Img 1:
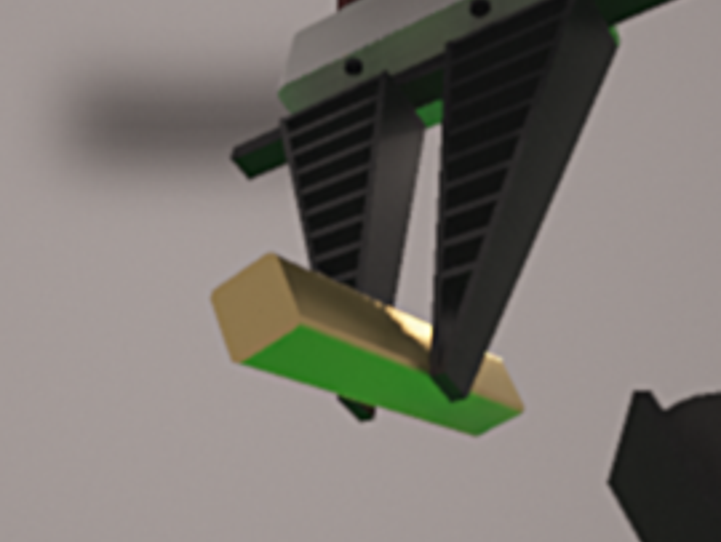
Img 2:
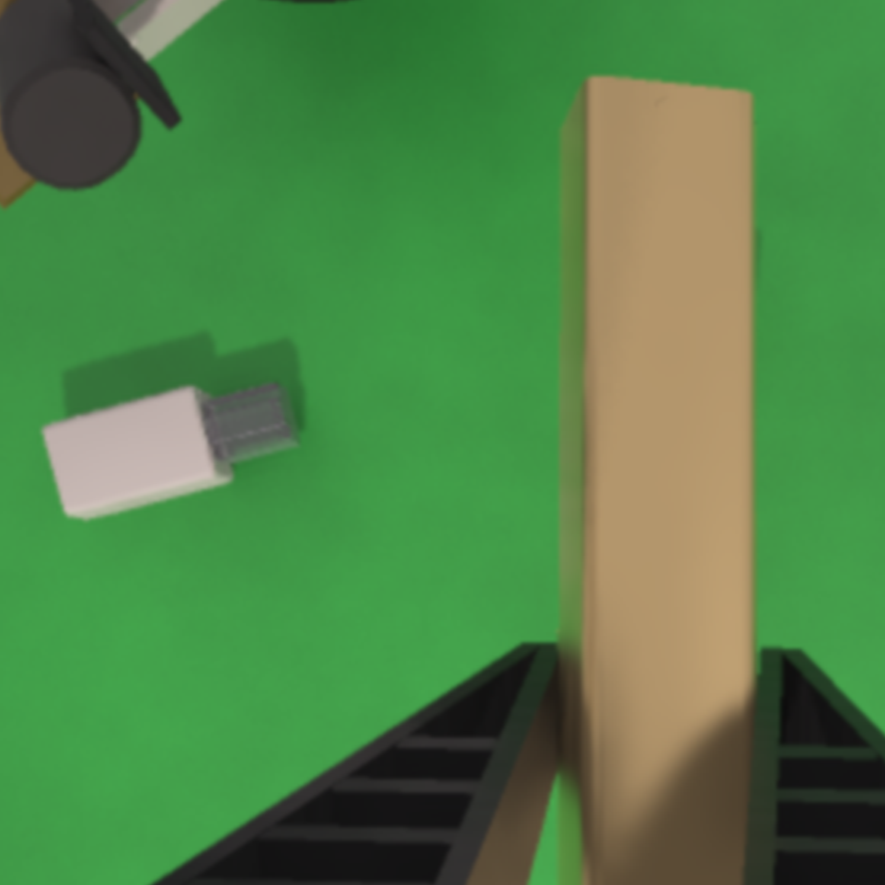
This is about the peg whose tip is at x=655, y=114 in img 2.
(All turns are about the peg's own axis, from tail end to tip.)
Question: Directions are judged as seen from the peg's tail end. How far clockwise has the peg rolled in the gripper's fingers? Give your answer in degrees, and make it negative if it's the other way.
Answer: 16

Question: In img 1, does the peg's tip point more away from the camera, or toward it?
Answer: Toward
